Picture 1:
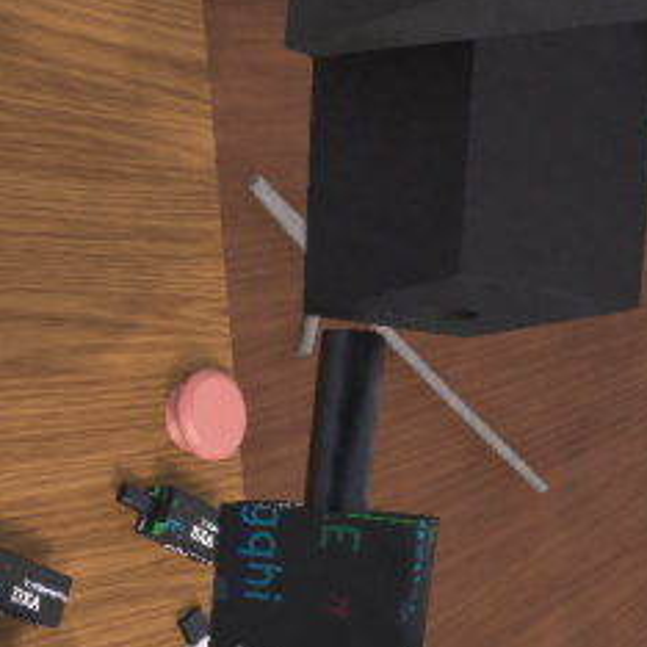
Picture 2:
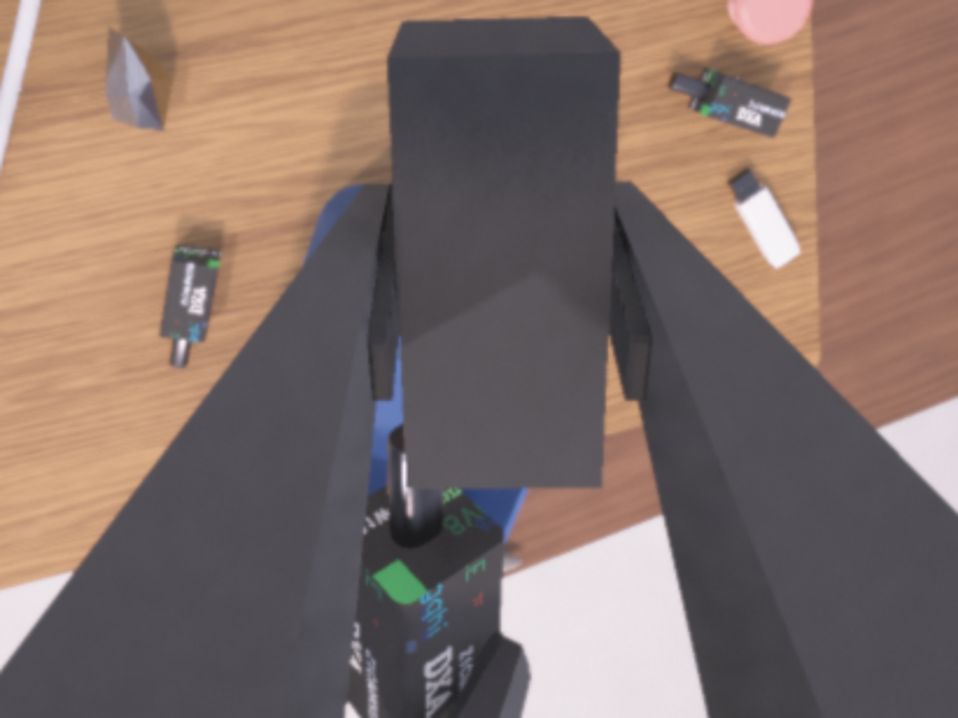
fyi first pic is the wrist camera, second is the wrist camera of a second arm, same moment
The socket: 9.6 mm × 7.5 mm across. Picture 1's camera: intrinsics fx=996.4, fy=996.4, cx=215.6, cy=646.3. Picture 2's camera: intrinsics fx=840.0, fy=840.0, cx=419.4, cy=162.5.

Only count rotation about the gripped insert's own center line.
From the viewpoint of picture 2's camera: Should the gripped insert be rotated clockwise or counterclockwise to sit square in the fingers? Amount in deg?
Counterclockwise, 16 degrees
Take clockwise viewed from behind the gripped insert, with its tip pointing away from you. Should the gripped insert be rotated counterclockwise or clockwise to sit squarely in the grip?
Clockwise
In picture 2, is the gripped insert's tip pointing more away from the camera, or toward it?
Toward
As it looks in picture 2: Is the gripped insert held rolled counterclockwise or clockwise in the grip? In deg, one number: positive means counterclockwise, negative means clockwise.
-16
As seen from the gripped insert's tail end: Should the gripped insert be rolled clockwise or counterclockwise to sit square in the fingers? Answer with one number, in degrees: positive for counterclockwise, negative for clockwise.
-16
